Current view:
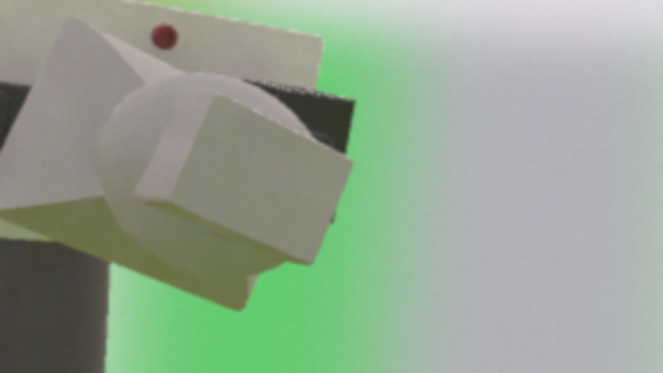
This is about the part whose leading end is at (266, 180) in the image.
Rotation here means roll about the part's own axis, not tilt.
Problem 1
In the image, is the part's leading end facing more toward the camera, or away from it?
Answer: toward

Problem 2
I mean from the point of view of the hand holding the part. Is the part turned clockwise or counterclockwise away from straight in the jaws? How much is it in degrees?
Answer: counterclockwise, 18°

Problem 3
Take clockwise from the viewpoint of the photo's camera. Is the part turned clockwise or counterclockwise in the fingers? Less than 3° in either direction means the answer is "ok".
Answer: clockwise
